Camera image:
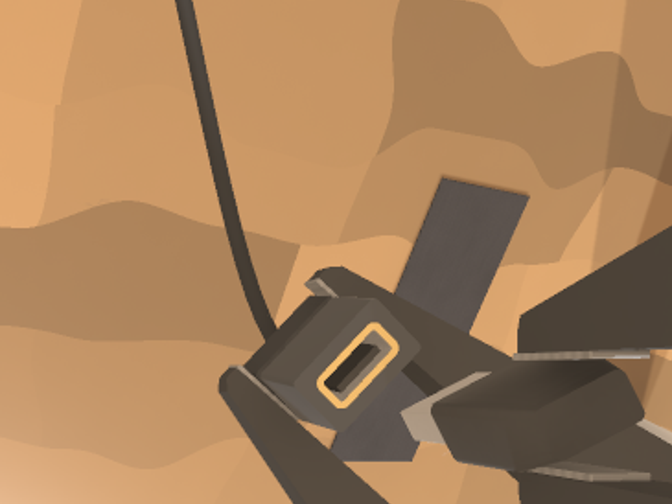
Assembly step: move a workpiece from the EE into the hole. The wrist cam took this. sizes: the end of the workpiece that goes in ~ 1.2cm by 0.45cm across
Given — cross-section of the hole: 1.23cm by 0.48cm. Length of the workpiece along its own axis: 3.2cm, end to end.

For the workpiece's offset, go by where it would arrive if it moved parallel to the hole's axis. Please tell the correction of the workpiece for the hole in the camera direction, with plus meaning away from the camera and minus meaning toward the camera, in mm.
+2.8 mm

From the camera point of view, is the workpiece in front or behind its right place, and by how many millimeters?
In front, 2.8 mm

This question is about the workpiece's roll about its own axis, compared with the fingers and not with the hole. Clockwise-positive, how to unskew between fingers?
+27°

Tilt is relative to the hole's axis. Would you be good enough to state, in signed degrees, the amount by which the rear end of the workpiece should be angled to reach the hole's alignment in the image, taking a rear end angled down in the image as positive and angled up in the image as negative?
+4°

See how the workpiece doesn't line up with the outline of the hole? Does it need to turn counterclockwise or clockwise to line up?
counterclockwise

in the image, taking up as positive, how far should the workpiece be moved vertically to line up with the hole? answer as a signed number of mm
+3.5 mm

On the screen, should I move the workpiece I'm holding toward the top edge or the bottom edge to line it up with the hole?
top

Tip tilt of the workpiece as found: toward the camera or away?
As found, the tip is tilted 8° away from the camera.

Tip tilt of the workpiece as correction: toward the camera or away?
As correction, the tip should be tilted 8° toward the camera.
